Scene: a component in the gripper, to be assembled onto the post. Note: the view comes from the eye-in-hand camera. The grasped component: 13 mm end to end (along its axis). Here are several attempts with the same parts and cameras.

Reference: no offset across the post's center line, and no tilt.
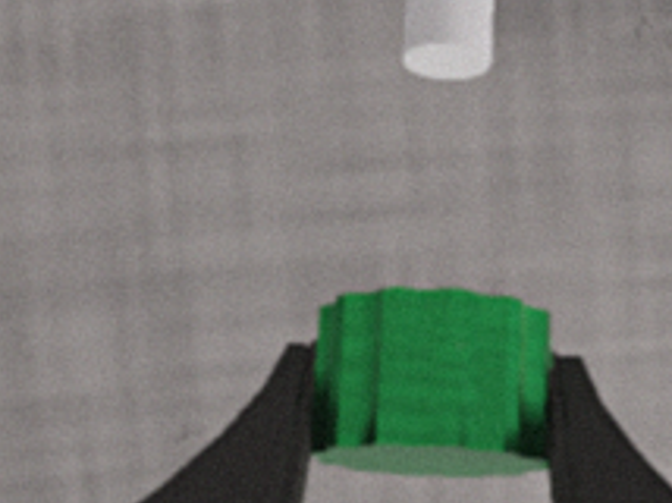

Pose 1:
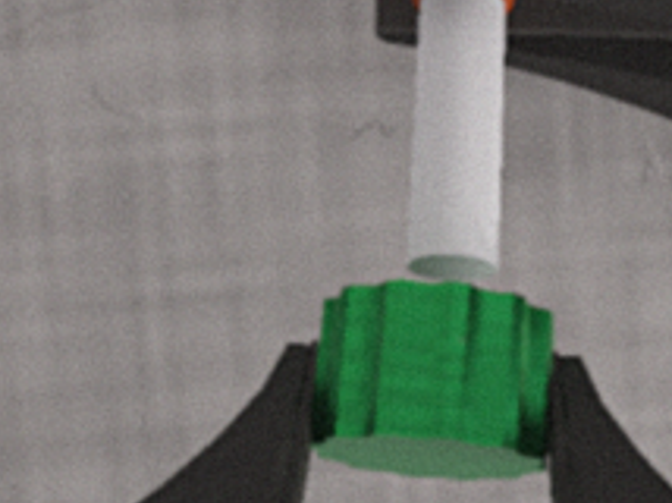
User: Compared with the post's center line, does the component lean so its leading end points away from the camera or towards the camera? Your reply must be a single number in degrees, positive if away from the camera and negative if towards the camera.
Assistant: 0

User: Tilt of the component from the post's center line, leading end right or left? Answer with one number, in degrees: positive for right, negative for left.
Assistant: +2

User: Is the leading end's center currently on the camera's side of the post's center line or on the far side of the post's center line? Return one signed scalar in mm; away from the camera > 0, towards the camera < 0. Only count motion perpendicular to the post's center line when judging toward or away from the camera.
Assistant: -1.6

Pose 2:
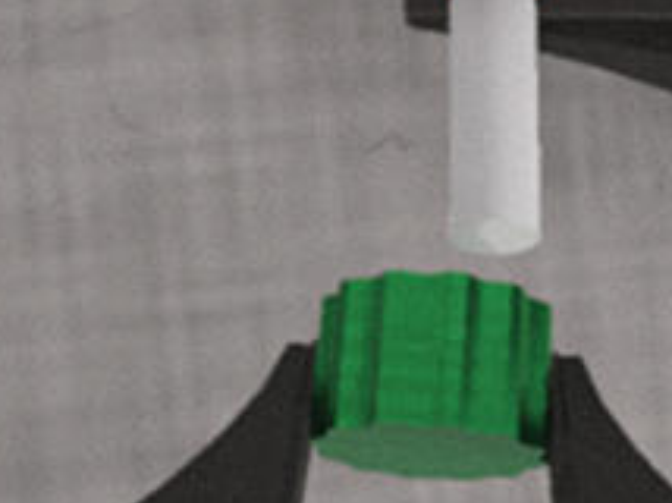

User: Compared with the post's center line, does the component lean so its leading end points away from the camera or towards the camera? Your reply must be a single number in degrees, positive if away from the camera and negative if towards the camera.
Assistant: 0

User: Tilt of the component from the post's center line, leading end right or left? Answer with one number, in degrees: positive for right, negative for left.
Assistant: +3

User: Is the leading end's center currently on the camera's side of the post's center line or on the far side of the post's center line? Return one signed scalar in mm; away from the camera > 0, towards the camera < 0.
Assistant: -0.4

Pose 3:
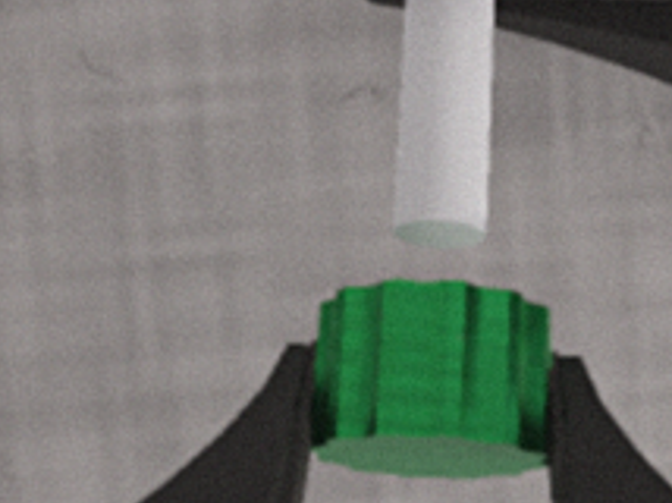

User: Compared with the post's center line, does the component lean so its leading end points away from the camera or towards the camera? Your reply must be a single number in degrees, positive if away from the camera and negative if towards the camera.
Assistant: +2

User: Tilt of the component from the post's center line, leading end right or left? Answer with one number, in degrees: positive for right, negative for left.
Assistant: 0

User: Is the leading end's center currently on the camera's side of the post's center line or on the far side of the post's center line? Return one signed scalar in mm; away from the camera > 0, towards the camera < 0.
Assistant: +1.8
